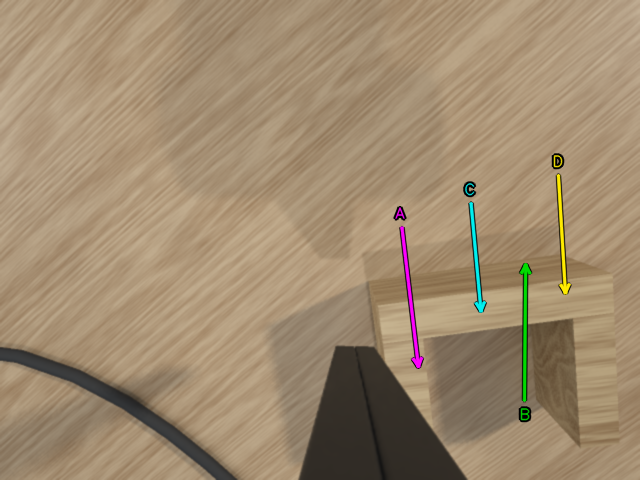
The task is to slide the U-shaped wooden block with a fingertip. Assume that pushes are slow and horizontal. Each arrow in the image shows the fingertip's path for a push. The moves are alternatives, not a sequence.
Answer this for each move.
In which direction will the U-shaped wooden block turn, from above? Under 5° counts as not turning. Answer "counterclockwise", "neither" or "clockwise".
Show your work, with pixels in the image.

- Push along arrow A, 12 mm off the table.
Center of mass: [482, 338]
Path: [401, 227] to [418, 366]
Looking along the push, its line passes 26 mm right of the center of mass.
Pushing on the right turns it counterclockwise.
Answer: counterclockwise

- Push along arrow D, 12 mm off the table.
Center of mass: [482, 338]
Path: [558, 175] to [565, 292]
Looking along the push, its line passes 36 mm left of the center of mass.
Pushing on the left turns it clockwise.
Answer: clockwise
